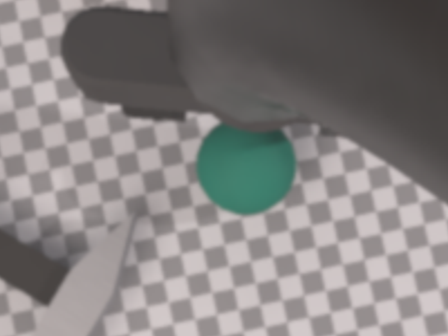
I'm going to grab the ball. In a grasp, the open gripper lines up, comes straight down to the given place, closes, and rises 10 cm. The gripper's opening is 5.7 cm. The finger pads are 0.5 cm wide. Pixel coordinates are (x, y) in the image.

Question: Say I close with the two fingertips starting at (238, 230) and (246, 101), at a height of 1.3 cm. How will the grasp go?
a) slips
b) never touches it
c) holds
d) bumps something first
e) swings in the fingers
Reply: c
